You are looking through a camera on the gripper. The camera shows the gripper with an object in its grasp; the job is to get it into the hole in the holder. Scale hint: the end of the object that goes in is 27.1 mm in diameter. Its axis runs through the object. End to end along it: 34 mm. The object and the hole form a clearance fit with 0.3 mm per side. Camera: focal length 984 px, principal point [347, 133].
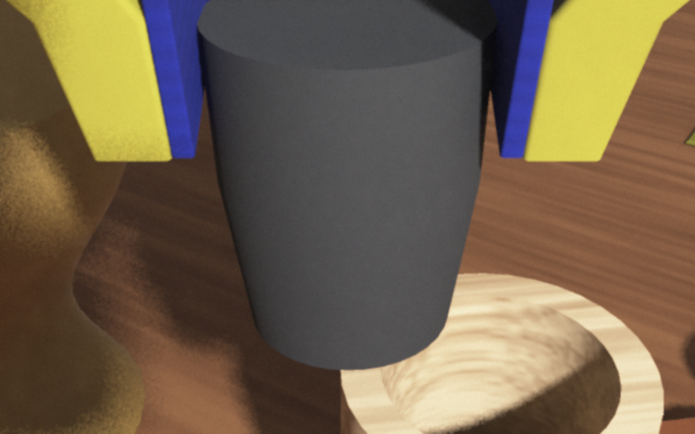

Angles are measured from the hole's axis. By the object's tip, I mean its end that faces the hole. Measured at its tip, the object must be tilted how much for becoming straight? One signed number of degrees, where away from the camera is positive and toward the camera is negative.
+3°
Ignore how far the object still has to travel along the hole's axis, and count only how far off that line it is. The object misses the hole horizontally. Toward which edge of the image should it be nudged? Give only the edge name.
right
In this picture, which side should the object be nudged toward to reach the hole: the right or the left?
It should be nudged toward the right.
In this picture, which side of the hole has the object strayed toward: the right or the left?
It has strayed toward the left.
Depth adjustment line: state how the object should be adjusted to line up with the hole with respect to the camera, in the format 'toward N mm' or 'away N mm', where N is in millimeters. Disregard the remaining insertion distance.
away 2.1 mm
